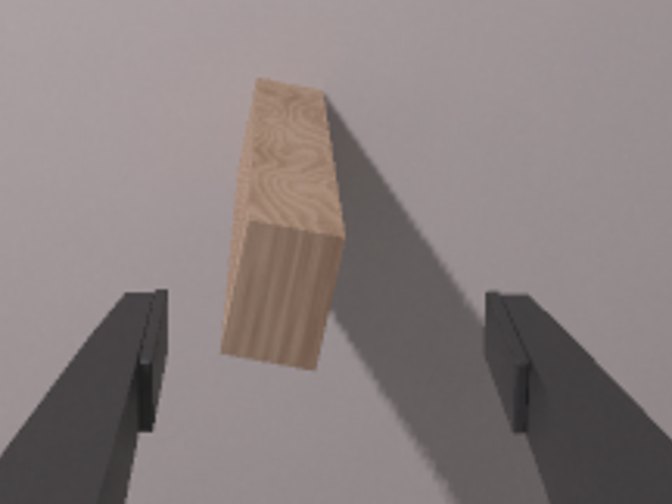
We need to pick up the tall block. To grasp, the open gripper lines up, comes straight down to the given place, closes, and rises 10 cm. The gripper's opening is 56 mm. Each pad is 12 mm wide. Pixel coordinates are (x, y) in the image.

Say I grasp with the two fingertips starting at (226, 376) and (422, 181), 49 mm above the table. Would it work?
No.
